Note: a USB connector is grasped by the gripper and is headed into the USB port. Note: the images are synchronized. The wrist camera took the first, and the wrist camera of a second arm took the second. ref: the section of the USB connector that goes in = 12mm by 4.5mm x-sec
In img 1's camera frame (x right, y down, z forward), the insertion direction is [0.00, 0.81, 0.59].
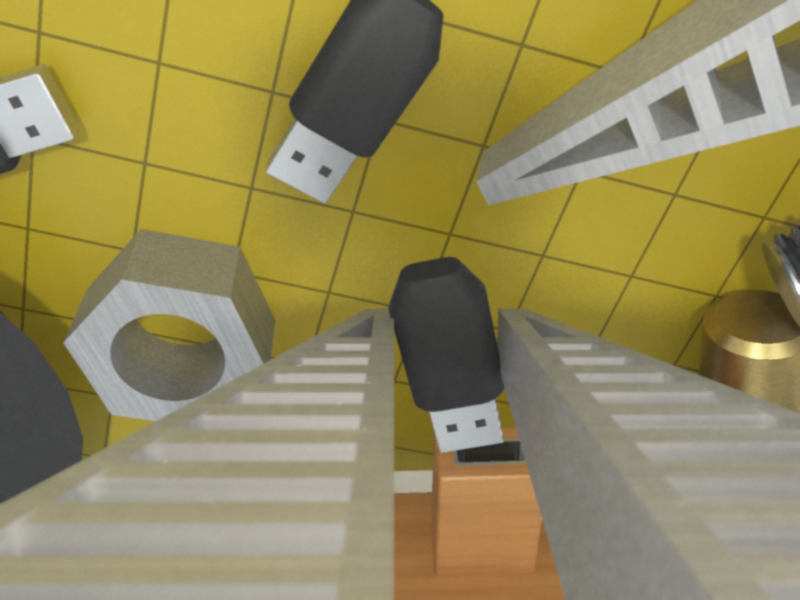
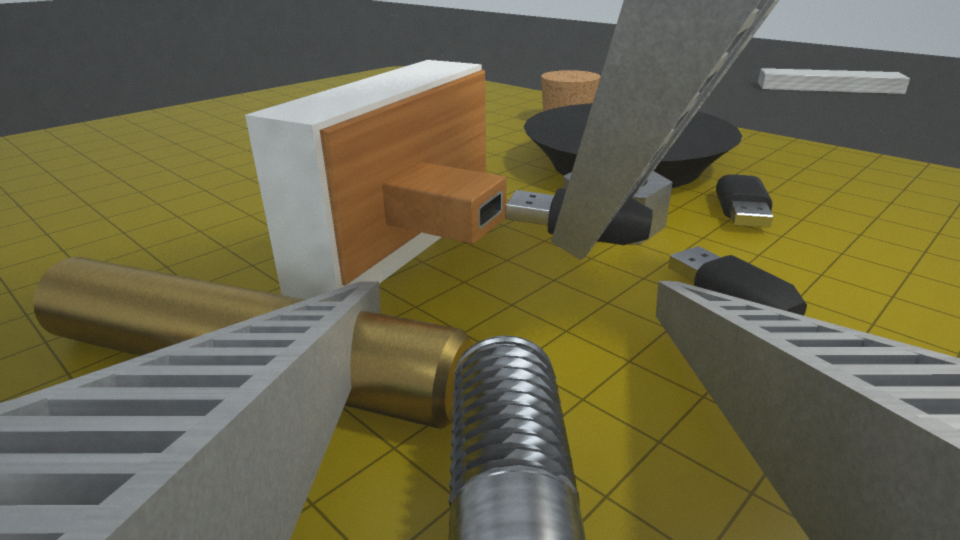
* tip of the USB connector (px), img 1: x=470, y=440
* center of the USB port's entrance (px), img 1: x=490, y=451
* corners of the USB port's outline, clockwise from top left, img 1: x=455, y=442, x=521, y=441, x=525, y=460, x=458, y=462
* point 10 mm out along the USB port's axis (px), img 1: x=493, y=413
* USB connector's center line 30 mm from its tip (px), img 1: x=439, y=310
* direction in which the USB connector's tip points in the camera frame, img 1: [0.22, 0.82, 0.53]
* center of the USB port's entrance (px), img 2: x=490, y=209
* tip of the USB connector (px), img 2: x=510, y=204
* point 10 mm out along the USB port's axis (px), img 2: x=523, y=215
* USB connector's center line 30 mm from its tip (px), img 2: x=619, y=220
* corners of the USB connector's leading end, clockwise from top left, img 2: x=515, y=189, x=514, y=204, x=504, y=219, x=505, y=204
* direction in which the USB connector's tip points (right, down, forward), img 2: [-0.97, -0.16, 0.20]
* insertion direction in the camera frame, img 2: [-0.89, -0.22, 0.41]
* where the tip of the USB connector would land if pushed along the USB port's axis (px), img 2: x=497, y=201
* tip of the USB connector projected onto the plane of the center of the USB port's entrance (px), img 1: x=469, y=455
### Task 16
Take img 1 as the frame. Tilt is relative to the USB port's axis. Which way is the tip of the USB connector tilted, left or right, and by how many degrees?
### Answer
Right, 13 degrees
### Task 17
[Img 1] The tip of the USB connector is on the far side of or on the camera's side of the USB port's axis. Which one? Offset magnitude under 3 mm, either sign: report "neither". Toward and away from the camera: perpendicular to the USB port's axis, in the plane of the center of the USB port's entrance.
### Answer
neither
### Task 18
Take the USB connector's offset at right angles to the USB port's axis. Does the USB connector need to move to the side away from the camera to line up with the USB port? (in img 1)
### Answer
Yes
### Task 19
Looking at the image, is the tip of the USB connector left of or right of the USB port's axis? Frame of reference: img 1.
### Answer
left
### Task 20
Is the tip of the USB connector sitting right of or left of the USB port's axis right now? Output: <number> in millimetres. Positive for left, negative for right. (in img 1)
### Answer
3.8
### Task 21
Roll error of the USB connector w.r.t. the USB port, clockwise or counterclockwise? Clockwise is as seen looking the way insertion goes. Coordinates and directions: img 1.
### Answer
clockwise
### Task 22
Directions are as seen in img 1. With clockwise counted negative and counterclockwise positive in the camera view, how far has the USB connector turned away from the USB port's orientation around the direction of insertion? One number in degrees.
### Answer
-2°
